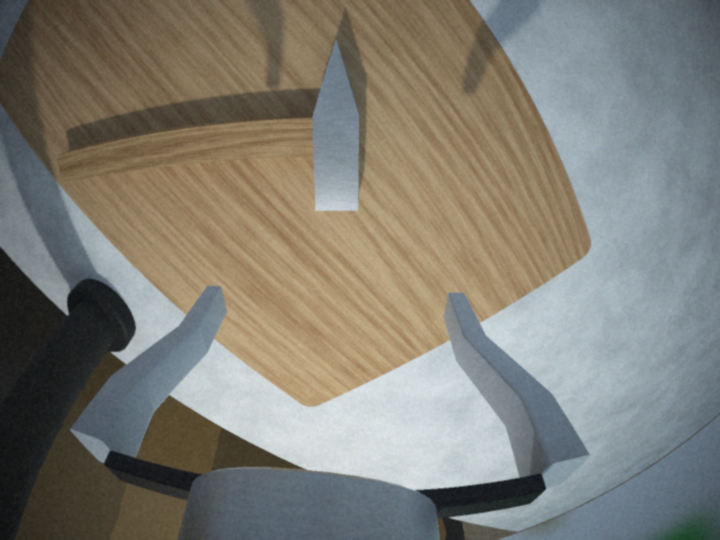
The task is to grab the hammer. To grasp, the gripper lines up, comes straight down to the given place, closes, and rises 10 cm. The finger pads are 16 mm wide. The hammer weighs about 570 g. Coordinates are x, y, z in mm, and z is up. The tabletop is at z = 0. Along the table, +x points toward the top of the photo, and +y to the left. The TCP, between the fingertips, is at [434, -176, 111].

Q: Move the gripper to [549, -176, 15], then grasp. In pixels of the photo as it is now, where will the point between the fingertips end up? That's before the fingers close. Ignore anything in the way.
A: [340, 50]

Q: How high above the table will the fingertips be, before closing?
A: 15 mm

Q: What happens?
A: It swings in the fingers, since they grip too far from its center of mass.
